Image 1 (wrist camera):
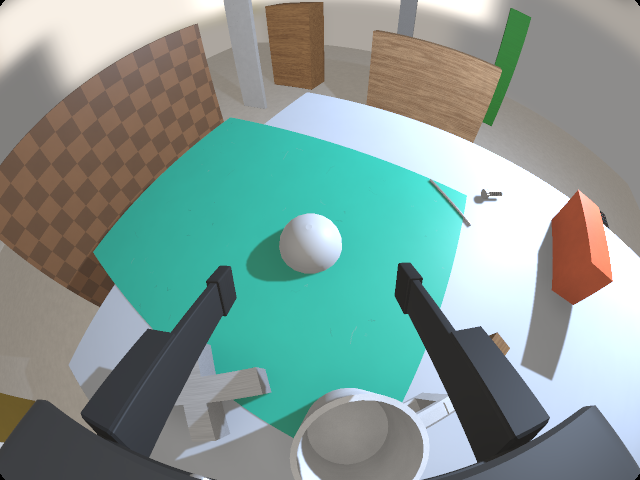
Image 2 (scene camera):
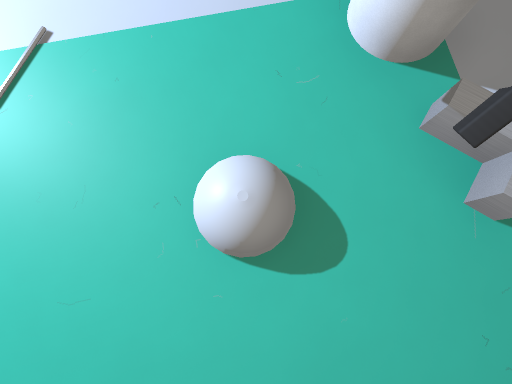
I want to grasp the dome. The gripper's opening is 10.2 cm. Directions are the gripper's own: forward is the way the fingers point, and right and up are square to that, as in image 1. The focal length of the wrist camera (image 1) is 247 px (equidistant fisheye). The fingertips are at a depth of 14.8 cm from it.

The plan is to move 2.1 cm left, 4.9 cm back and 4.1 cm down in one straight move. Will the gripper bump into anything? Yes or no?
Yes

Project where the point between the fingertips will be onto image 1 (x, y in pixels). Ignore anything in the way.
(275, 390)
